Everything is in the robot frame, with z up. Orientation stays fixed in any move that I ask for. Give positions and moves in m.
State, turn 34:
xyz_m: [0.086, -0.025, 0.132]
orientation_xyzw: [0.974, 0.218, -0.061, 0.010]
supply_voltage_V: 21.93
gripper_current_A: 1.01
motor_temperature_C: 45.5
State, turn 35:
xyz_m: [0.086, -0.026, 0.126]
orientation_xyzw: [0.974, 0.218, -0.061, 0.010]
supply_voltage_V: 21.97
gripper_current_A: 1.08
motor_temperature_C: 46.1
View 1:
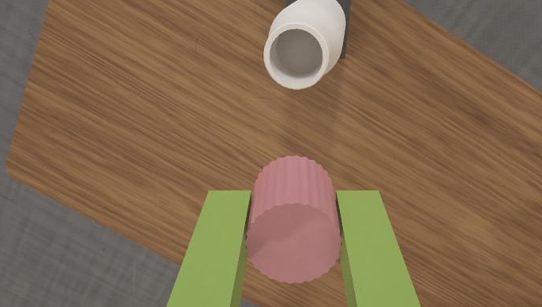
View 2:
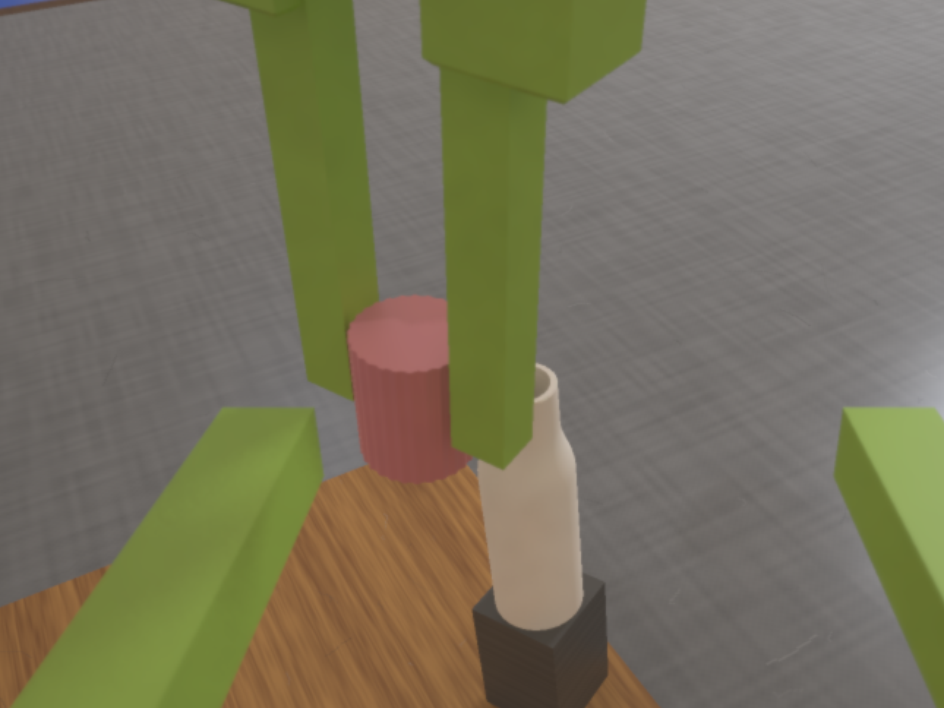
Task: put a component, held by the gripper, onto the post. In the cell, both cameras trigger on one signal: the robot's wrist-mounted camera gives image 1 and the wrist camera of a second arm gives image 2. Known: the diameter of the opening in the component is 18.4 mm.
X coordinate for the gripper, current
0.086

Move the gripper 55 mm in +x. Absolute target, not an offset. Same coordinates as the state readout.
[0.141, -0.026, 0.126]

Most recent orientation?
[0.974, 0.218, -0.061, 0.010]

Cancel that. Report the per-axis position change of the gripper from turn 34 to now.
[0.000, -0.001, -0.006]
